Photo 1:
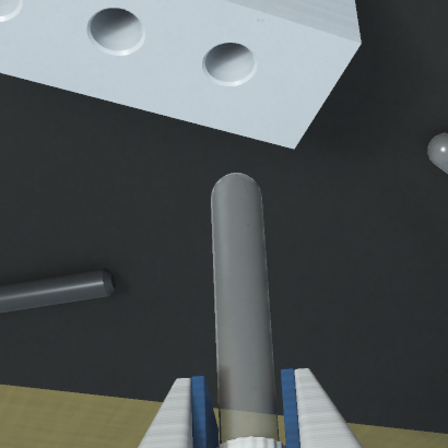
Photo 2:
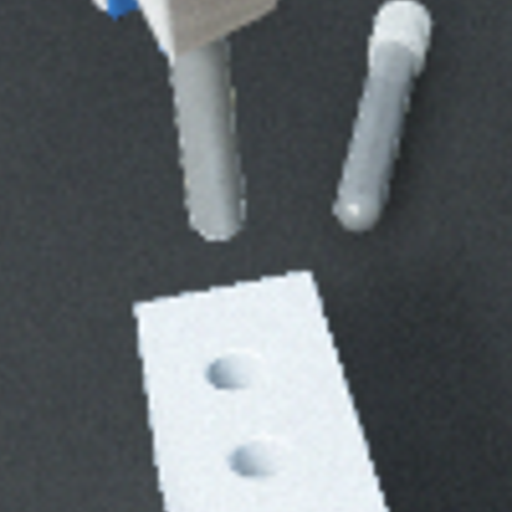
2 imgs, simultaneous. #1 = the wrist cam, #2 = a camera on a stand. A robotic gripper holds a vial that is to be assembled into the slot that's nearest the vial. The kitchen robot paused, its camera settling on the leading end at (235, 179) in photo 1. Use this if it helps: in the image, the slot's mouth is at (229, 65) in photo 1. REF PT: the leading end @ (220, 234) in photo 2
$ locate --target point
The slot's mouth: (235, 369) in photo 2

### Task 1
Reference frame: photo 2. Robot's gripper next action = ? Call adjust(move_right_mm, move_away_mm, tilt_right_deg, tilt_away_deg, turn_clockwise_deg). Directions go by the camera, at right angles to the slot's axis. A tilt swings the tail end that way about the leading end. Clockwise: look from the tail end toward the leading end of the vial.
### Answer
adjust(-0.2, 0.0, 0, 0, 0)
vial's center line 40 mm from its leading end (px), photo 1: (247, 396)
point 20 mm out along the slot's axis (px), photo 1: (234, 150)
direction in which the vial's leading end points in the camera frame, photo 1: [-0.05, -0.89, 0.46]
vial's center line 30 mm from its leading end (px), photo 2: (200, 70)
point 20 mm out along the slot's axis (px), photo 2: (222, 266)
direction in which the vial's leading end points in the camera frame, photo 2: [0.03, 0.83, 0.56]
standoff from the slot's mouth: 26.1 mm
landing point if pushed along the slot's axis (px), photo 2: (236, 369)
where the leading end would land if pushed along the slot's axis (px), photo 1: (229, 65)
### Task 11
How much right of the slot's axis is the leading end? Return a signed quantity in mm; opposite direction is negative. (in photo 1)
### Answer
-0.1
